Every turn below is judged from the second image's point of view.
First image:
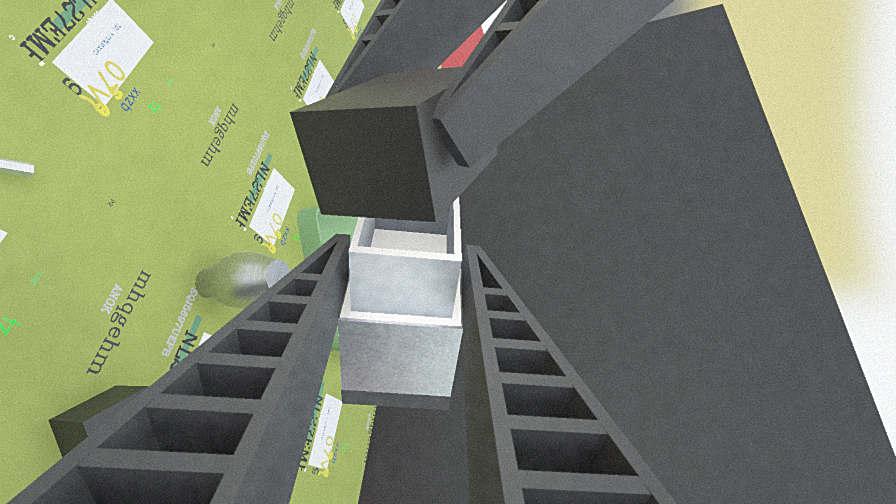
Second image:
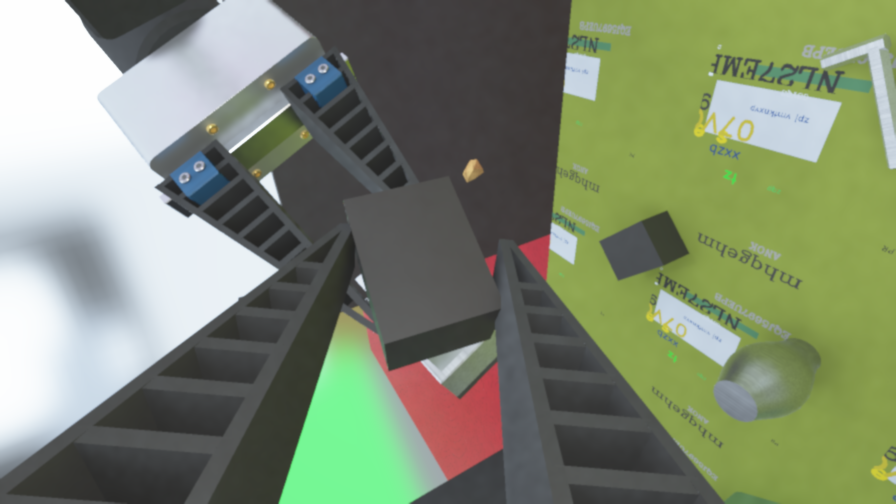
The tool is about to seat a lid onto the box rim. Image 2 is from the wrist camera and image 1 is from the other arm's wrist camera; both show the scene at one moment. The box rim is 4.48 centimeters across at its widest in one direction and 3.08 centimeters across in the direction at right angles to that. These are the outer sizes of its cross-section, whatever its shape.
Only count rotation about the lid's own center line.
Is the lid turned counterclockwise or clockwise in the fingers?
Counterclockwise
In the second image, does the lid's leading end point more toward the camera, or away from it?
Away
